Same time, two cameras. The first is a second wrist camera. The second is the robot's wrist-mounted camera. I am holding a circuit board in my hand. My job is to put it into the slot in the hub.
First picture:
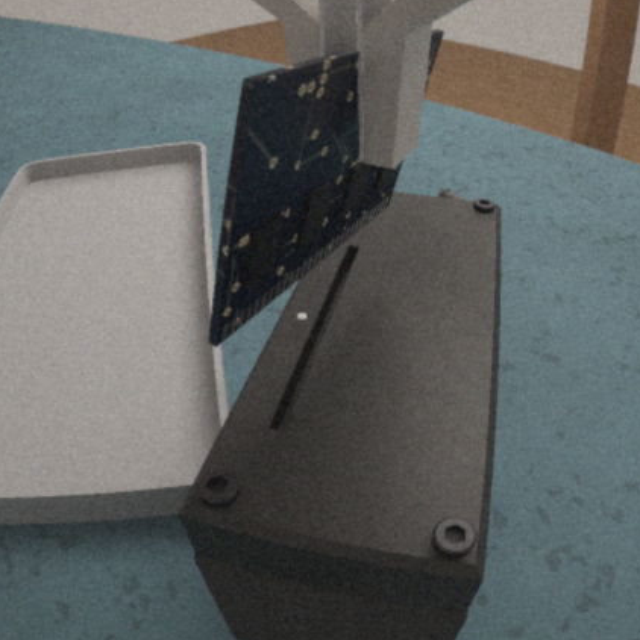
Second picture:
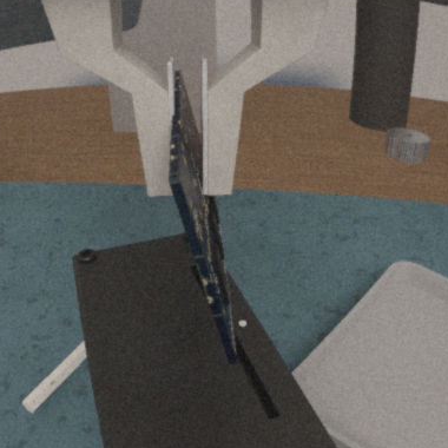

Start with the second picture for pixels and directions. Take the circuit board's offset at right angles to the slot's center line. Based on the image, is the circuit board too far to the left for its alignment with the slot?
Yes
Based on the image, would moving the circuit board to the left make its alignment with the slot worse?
Yes
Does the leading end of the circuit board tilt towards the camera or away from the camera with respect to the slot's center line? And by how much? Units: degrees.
Away, 4°
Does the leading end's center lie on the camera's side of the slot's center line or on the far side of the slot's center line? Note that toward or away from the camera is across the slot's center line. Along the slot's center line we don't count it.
Far side
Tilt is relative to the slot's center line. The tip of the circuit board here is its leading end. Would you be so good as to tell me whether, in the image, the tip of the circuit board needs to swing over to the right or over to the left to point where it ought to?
It needs to swing 12° over to the left.
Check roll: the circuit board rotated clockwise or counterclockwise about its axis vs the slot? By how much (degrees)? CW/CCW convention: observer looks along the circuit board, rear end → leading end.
Clockwise, 17°
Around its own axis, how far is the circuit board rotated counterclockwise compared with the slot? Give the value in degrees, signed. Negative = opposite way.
-17
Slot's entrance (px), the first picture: (321, 320)
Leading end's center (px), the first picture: (315, 261)
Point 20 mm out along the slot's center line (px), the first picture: (320, 242)
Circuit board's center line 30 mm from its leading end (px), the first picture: (352, 121)
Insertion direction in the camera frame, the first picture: [-0.02, 0.86, 0.51]
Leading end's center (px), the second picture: (222, 267)
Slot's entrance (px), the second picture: (227, 327)
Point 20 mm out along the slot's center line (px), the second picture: (228, 269)
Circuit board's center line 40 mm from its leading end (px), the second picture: (180, 121)
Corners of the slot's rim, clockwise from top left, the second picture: (189, 265), (197, 263), (280, 414), (269, 418)
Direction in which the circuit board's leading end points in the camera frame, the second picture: [0.26, 0.76, 0.59]
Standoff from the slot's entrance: 17.8 mm
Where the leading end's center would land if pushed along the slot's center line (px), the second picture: (222, 319)
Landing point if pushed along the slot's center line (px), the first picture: (317, 331)
